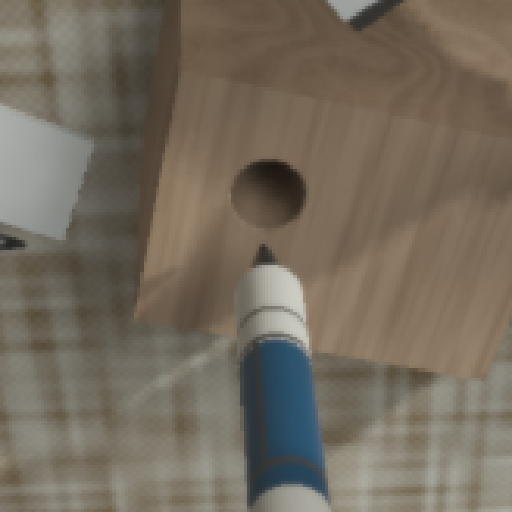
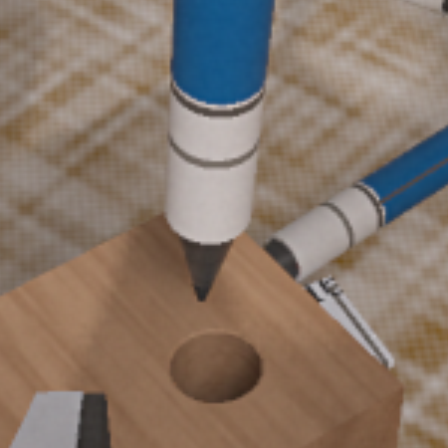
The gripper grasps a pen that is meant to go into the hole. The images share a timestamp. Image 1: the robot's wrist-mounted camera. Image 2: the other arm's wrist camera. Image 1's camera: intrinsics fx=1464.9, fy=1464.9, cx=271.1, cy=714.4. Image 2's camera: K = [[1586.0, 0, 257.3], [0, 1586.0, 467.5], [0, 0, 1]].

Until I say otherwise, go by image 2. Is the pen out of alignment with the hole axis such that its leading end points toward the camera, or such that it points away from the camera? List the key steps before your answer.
Leading end at (201, 299)
30 mm back along its center line: (214, 133)
If it were straight, that would be at (195, 118)
The difference has a component of 14.7 px toward the camera
At about 5.95 px/mm, that's 14.7 / 5.95 = 2.5 mm
Its back end leans asin(2.5 / 30) = 5° that way, so its leading end points away from the camera
Answer: away

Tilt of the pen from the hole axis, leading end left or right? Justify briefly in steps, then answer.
Leading end at (201, 299)
30 mm back along its center line: (214, 133)
If it were straight, that would be at (195, 118)
The difference has a component of 18.2 px right
At about 8.85 px/mm, that's 18.2 / 8.85 = 2.1 mm
Its back end leans asin(2.1 / 30) = 4° that way, so its leading end points left
Answer: left

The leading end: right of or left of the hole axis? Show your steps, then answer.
Leading end at (201, 299), hole at (215, 365)
Gap along the axis ≈ 9.7 mm
Pushed straight in, it lands at (203, 349)
Its miss has a component of 12.2 px left
Scale that way ≈ 7.52 px/mm
Offset = 12.2 / 7.52 = 1.6 mm
Answer: left

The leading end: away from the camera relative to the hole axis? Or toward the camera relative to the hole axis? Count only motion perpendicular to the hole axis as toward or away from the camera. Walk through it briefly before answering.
Image 2: leading end at (201, 299), hole at (215, 365)
Image 1: leading end at (263, 246), hole at (268, 196)
Let g be the gap along the axis, d the offset away from image 2's camera, and s the offset to the right in image 2
s ≈ -1.6 mm
In image 2 it looks 8.5 mm out along the axis: 0.65 g + 0.76 d = 8.5
In image 1 it looks -1.2 mm across the axis (right is positive): -0.77 d - 0.63 s = -1.2
Solving: g = 9.7 mm, d = 2.9 mm
Answer: away

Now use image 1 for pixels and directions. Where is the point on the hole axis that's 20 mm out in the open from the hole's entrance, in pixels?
(272, 264)

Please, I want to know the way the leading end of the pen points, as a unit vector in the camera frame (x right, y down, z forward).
[-0.05, -0.68, 0.73]

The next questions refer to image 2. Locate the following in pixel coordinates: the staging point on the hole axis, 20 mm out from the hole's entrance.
(213, 259)

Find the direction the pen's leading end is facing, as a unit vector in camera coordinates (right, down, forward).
[-0.08, 0.53, 0.84]

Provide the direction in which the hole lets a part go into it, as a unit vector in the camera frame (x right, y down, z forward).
[-0.01, 0.60, 0.80]

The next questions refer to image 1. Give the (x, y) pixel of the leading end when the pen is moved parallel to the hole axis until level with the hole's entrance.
(261, 214)

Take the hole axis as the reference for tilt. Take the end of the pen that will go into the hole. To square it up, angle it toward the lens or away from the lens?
Toward the lens

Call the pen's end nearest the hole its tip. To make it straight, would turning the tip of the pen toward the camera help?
Yes

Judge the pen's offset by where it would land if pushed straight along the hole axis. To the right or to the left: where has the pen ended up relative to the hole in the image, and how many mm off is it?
To the left, 1.2 mm

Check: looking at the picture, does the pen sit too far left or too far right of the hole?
Too far left
